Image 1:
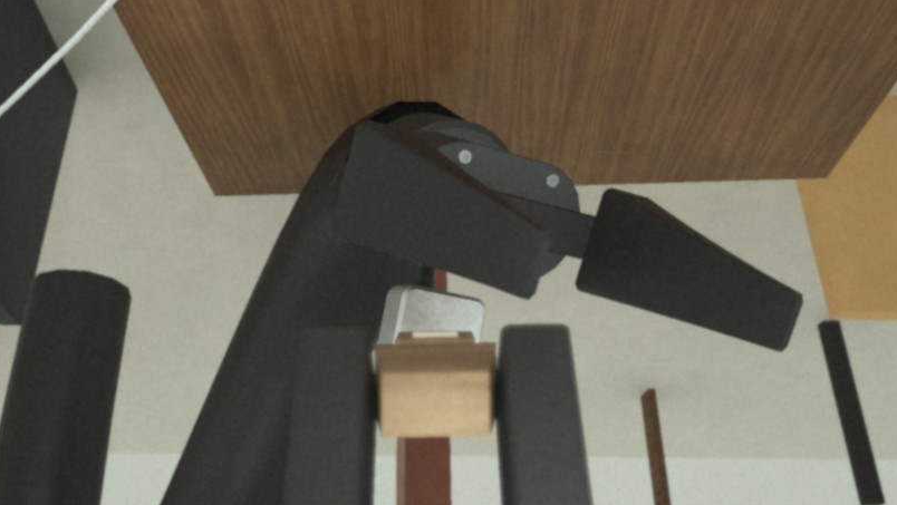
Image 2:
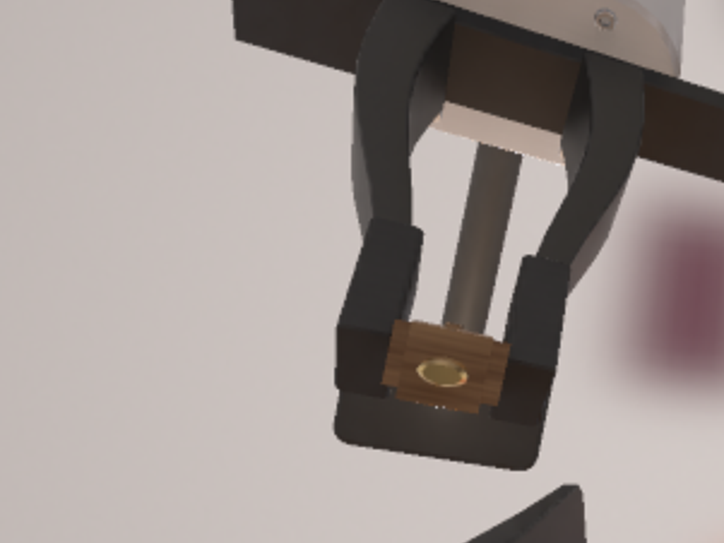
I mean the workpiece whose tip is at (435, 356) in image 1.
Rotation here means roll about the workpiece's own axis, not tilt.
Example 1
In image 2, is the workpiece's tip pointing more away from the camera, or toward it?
Toward
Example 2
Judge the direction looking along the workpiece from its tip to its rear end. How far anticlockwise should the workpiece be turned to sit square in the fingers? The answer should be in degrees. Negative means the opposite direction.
0
